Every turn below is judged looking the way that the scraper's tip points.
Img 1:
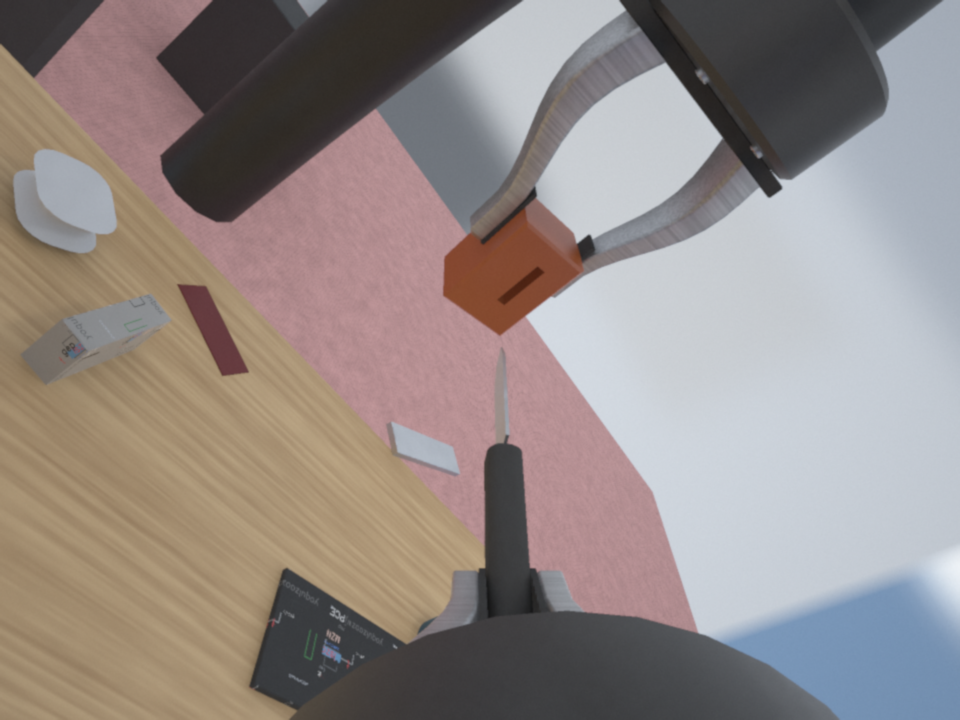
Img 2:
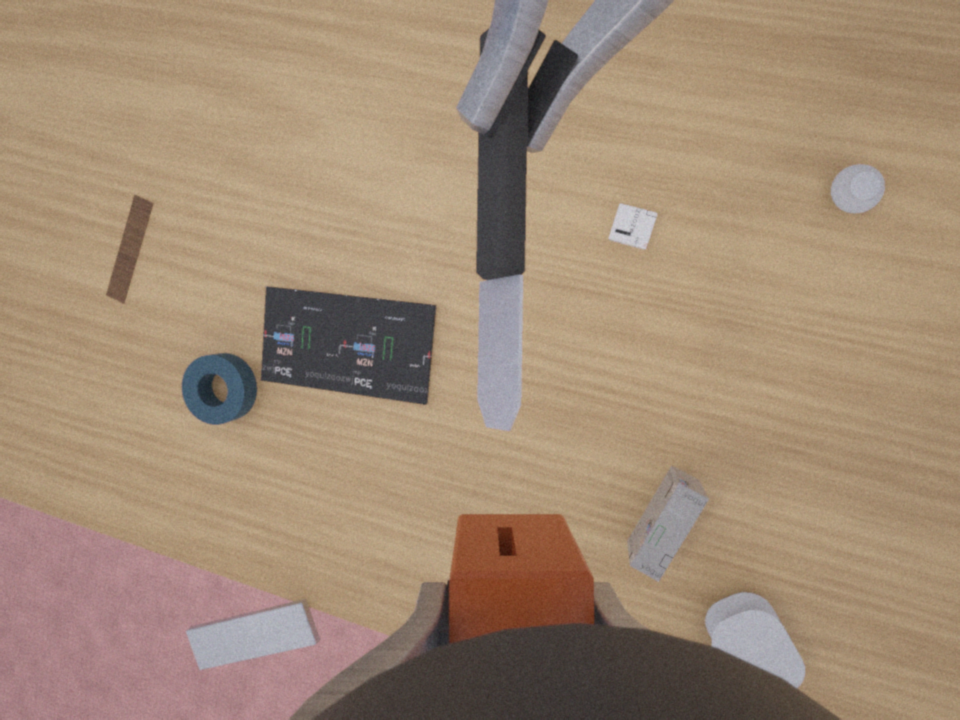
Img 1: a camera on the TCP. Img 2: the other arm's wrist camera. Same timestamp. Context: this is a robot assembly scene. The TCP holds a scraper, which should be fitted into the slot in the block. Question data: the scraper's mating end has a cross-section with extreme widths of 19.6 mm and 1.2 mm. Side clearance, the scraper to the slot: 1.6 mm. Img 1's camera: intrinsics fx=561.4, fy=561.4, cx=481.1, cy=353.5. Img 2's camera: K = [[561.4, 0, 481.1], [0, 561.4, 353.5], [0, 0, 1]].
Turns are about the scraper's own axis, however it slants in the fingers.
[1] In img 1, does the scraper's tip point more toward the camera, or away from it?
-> away
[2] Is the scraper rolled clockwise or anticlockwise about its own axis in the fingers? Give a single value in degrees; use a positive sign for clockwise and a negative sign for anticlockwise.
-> 7
